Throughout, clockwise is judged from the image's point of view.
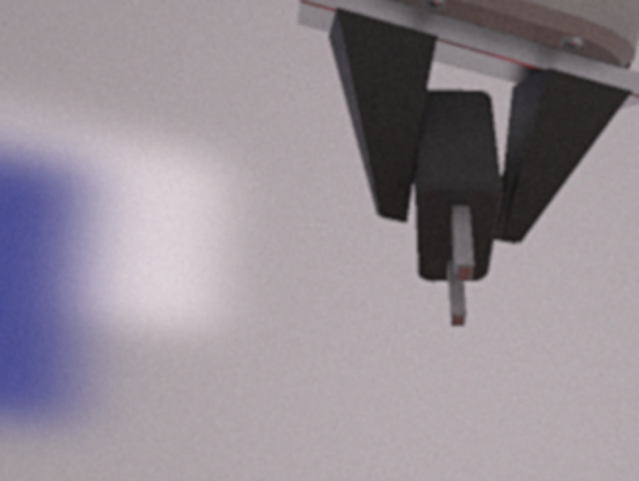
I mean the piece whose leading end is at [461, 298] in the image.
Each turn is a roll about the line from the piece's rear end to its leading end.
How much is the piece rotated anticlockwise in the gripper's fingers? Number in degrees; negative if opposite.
+14

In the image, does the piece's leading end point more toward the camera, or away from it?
toward

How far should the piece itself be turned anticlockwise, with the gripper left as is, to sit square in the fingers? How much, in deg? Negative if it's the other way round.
-14
